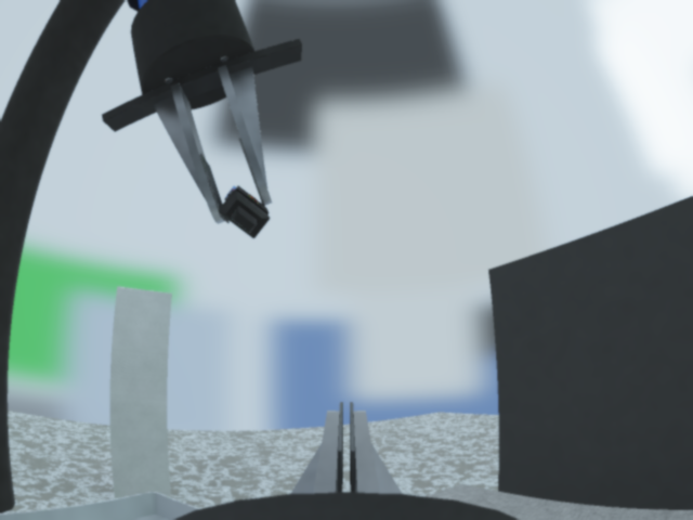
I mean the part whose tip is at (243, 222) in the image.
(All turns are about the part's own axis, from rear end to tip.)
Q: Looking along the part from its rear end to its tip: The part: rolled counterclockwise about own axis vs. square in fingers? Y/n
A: No

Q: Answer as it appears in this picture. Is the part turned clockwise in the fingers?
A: No
